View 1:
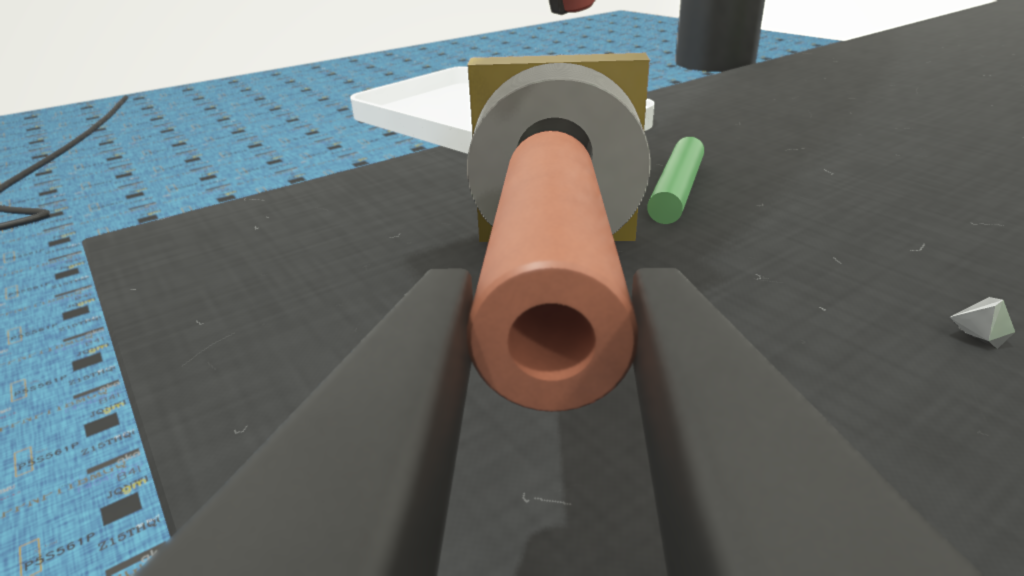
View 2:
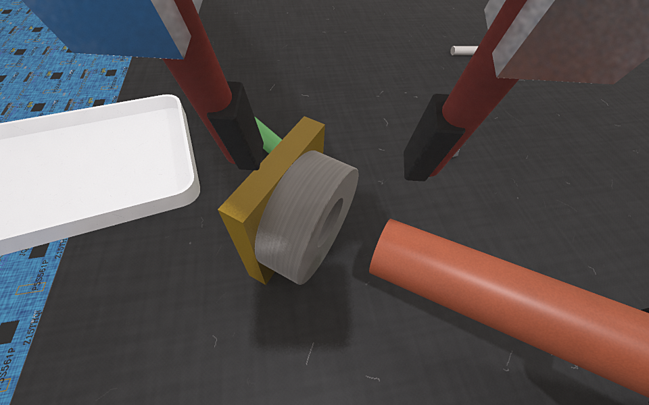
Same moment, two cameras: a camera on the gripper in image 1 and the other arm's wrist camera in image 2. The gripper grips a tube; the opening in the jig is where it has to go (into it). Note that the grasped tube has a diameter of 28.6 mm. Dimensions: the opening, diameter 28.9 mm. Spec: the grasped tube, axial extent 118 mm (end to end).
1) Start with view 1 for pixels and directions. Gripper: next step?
Tilt the tube's tail end 8° further from the camera, pivoting on its leading end. Move the tube 1.3 mm to the right and 3.7 mm further from the camera. Then slide it straight in.
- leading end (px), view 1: [550, 174]
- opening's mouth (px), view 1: [554, 155]
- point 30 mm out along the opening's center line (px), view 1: [554, 186]
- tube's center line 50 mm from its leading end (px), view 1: [550, 219]
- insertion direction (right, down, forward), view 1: [0.07, -0.53, 0.84]
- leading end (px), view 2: [380, 245]
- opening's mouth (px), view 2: [330, 222]
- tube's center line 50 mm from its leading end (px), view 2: [490, 290]
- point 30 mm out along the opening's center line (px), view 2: [383, 248]
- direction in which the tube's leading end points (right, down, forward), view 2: [-0.88, -0.33, 0.35]
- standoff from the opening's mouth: 28.3 mm
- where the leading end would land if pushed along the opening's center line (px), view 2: [329, 220]
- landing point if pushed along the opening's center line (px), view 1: [550, 146]
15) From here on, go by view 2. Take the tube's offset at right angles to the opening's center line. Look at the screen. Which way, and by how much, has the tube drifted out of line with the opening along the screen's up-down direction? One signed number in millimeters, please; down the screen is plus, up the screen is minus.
-0.6 mm
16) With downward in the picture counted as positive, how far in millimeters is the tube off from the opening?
-0.6 mm
